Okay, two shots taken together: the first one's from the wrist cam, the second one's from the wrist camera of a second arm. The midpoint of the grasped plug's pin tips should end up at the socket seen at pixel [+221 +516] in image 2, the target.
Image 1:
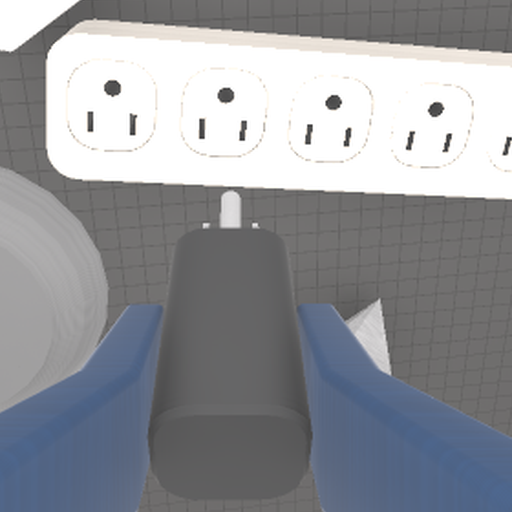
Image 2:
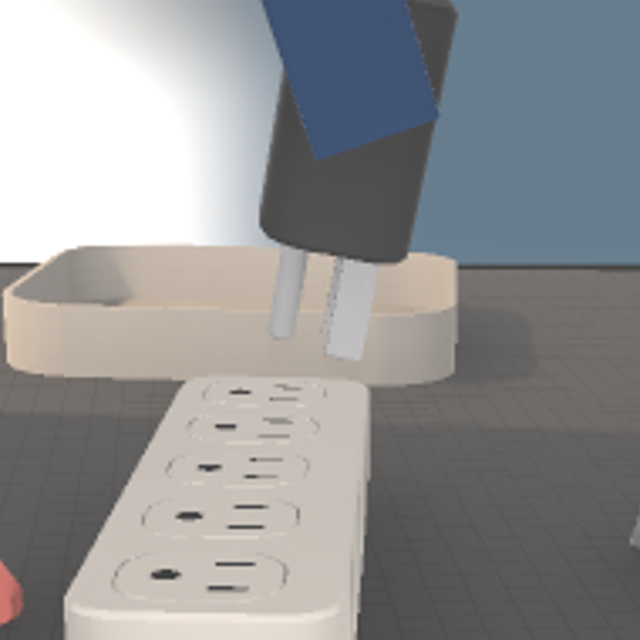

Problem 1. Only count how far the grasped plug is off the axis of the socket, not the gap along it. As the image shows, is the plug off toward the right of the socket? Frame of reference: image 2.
Yes
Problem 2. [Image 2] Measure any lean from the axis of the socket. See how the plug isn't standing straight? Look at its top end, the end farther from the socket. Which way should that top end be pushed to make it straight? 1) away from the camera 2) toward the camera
1
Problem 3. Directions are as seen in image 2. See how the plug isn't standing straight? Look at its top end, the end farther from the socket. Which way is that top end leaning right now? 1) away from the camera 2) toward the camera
2
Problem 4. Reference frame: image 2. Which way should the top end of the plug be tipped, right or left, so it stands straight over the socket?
It should be tipped left.
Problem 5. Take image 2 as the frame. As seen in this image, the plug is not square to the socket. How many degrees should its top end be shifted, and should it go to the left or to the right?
10 degrees, to the left
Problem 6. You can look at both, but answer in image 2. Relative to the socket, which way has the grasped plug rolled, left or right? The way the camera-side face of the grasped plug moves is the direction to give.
right
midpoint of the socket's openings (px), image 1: (224, 114)
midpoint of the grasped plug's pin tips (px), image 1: (230, 215)
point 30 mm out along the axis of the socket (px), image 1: (233, 151)
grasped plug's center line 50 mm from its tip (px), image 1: (230, 399)
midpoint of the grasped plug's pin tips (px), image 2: (312, 342)
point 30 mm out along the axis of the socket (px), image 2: (217, 354)
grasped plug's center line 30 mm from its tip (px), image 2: (344, 173)
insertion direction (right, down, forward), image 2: [-0.03, 0.92, 0.39]
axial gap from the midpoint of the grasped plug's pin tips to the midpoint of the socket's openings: 32.4 mm
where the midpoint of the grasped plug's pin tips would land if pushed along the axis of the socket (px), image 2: (312, 517)
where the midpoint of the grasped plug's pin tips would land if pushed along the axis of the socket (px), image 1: (221, 164)
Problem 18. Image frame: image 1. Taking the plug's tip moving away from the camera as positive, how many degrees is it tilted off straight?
-9°
